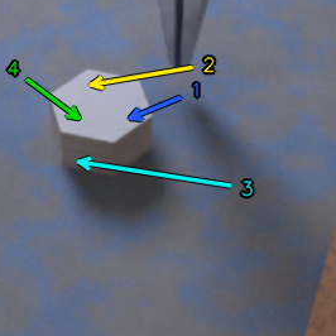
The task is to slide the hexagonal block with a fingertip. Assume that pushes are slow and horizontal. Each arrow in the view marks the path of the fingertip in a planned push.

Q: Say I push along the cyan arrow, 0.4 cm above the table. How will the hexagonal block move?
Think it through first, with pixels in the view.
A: The push goes from (229, 185) to (79, 161).
In the view, it goes mostly left.
The center of mass is at (100, 121). Projected to the push's height, it's at (100, 131).
The push's line passes below the center of mass.
Pushing left, below the center of mass, turns it clockwise.
Answer: It slides, and turns clockwise by about 40° (seen from above).
